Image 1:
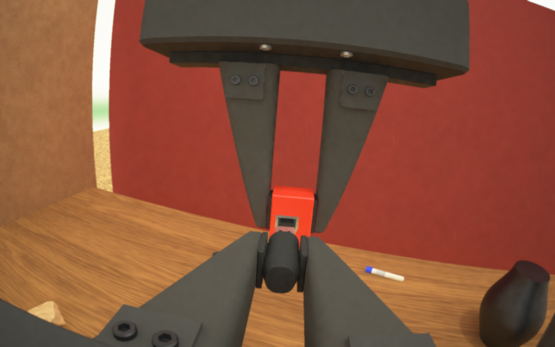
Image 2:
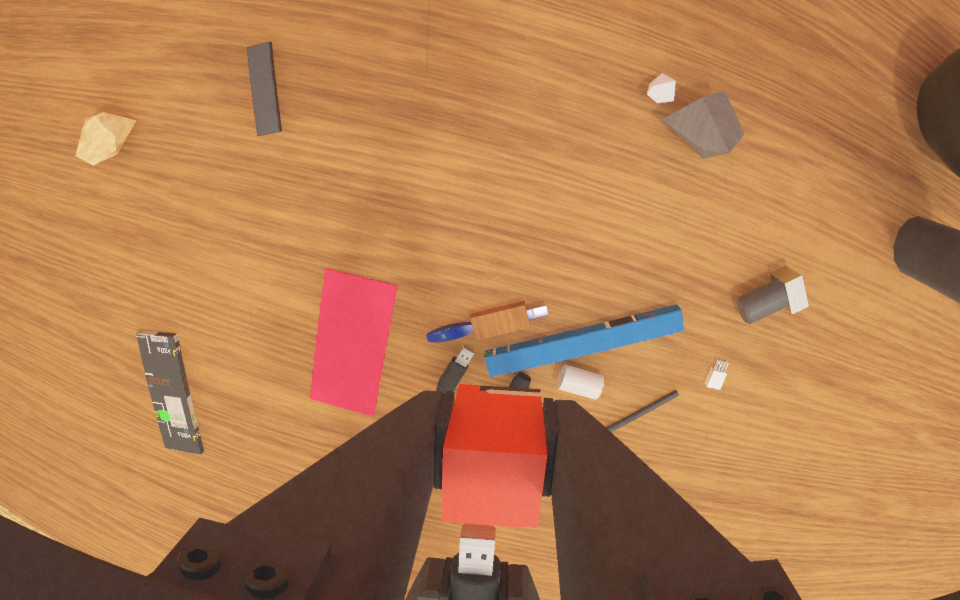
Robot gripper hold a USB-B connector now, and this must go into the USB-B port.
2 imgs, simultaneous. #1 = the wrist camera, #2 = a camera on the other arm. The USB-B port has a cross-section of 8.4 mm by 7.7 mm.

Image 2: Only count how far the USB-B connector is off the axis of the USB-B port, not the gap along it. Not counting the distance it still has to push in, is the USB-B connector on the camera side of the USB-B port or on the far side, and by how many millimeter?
On the camera side, 1 mm.
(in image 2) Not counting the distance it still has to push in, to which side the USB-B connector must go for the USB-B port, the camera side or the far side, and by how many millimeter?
To the far side, 1 mm.
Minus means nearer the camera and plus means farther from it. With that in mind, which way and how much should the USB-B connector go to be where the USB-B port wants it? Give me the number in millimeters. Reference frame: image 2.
+1 mm
